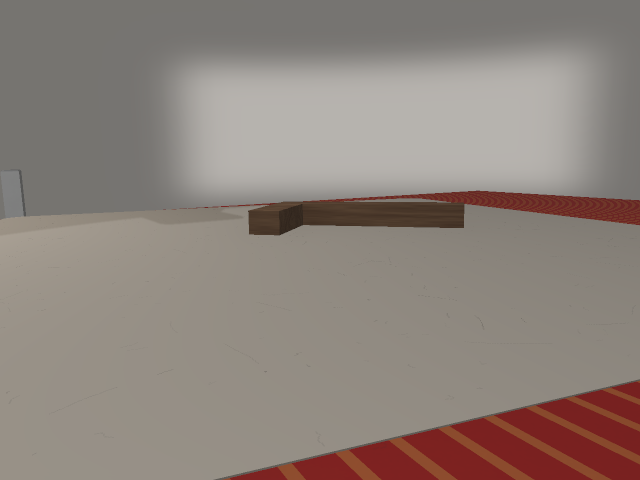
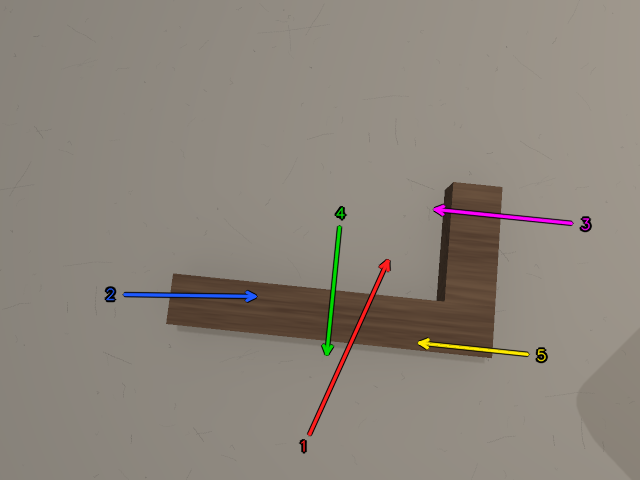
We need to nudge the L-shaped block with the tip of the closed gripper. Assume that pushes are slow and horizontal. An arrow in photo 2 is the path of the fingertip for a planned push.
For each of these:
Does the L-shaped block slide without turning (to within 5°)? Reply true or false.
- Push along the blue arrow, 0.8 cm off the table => true
